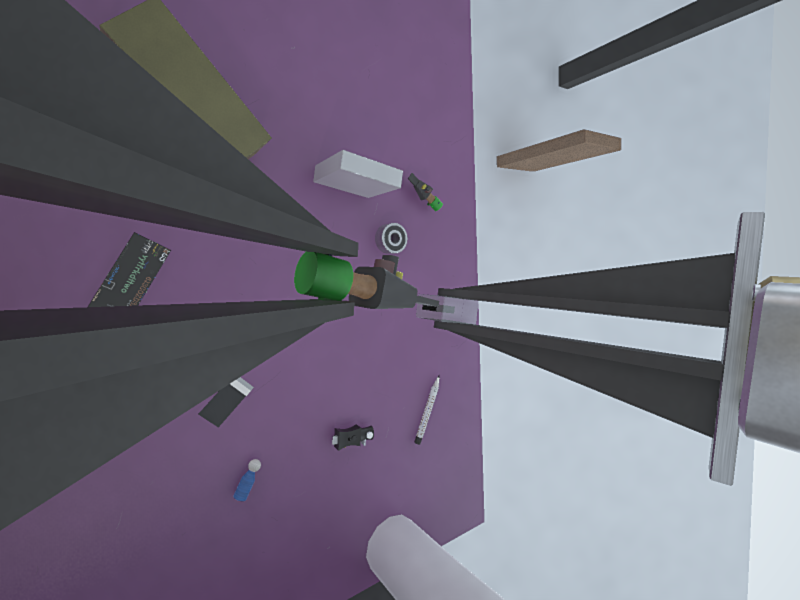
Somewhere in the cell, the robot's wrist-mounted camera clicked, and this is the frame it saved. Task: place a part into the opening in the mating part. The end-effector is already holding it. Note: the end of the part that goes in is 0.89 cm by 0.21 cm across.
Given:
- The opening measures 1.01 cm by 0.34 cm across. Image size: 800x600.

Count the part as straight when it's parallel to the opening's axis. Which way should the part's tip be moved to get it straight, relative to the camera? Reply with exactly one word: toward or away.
toward
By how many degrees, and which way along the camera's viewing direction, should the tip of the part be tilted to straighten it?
2° toward the camera
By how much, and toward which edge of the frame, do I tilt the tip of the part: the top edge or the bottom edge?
5° toward the top edge
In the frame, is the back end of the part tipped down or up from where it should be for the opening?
up
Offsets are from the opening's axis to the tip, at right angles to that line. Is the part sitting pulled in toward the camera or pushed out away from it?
Pulled in toward the camera, 30.7 mm.
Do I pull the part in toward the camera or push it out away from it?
Push it out away from the camera, 30.7 mm.
